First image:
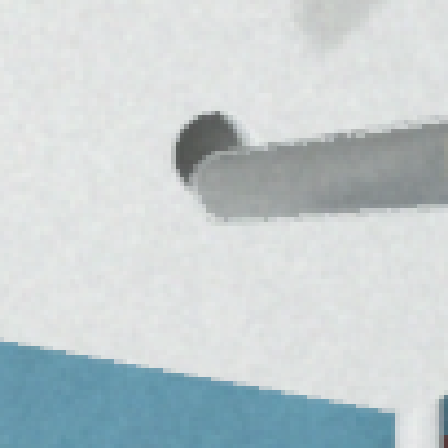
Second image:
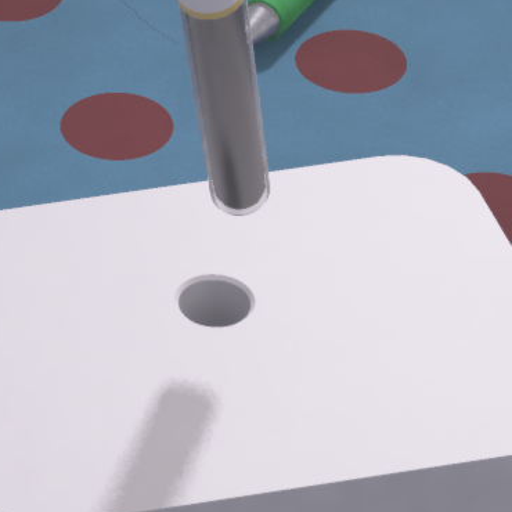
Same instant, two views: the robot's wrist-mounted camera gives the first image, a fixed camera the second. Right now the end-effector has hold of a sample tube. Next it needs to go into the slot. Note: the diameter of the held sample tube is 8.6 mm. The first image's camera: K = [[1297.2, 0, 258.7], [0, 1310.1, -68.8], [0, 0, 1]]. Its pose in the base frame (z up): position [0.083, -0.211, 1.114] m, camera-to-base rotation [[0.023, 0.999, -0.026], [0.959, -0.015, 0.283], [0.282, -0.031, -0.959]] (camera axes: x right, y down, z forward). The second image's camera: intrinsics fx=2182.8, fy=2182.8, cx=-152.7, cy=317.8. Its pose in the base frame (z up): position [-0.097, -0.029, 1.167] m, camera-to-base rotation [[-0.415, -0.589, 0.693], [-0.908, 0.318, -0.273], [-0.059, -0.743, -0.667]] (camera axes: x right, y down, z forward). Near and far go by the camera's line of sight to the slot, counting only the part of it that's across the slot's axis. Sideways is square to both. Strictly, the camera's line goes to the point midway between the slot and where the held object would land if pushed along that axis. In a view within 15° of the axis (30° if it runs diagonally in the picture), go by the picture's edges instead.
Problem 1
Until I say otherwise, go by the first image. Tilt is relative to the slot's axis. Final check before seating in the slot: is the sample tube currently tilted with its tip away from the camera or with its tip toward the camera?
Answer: It is tilted with its tip 8.2° toward the camera.
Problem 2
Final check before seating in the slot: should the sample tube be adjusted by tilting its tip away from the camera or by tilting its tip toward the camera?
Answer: It should be adjusted by tilting its tip 8.2° away from the camera.
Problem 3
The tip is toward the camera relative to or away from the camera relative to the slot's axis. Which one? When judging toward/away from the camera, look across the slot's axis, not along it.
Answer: toward
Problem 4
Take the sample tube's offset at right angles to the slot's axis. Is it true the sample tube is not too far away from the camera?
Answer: Yes
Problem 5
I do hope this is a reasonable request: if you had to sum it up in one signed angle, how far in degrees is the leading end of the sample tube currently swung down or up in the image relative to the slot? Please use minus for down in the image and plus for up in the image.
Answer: -17.7°
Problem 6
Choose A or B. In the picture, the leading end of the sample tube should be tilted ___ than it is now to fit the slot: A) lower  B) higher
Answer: B
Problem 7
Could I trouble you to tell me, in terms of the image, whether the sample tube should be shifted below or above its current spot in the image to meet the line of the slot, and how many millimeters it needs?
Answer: Above, 3.5 mm
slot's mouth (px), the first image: [215, 153]
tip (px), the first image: [219, 189]
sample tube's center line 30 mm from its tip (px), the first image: [373, 171]
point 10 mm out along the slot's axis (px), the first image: [236, 164]
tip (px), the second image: [240, 193]
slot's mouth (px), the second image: [214, 300]
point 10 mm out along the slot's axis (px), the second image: [218, 249]
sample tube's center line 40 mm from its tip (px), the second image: [215, 23]
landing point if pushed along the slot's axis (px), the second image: [233, 285]
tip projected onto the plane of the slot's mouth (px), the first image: [184, 167]
